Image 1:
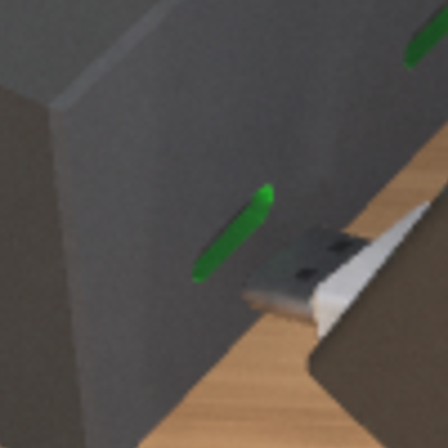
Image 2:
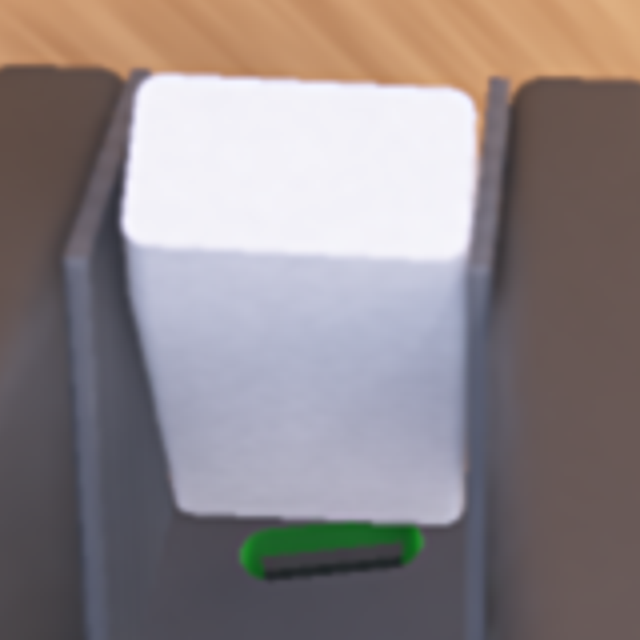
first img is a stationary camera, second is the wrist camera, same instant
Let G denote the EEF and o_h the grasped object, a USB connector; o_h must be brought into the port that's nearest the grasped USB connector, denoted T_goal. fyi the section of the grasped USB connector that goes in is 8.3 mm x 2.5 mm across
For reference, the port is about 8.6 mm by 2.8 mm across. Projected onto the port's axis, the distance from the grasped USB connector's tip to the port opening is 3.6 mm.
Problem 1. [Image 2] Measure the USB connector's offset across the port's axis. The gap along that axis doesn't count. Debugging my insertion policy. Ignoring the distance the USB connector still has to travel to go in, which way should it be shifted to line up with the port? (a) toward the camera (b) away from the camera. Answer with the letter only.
a
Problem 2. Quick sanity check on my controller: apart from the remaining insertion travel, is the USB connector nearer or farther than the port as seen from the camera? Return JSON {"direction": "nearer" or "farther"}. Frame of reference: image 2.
{"direction": "farther"}
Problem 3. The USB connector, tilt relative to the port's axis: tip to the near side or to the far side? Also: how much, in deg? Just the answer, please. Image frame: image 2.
11 degrees to the far side
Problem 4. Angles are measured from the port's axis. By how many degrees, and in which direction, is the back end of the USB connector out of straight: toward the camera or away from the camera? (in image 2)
11°, toward the camera
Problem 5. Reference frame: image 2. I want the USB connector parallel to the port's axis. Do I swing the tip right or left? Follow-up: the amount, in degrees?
0 degrees
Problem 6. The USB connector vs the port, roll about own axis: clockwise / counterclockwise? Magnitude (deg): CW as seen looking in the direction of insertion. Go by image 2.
8 degrees clockwise
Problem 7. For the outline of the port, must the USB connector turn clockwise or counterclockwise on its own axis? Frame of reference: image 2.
counterclockwise
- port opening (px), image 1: (233, 234)
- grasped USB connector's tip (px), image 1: (281, 265)
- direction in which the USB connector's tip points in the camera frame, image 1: [-0.82, -0.25, 0.52]
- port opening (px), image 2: (331, 548)
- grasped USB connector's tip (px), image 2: (327, 495)
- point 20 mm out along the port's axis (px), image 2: (311, 326)
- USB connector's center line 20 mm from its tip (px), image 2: (315, 348)
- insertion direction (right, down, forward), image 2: [-0.04, 0.62, 0.78]
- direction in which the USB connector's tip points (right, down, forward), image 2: [-0.07, 0.45, 0.89]
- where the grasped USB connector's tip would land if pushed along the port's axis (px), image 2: (330, 531)
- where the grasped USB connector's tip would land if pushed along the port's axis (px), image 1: (234, 244)
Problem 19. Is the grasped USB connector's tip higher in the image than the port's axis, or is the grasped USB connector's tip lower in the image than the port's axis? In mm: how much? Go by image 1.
0.6 mm lower
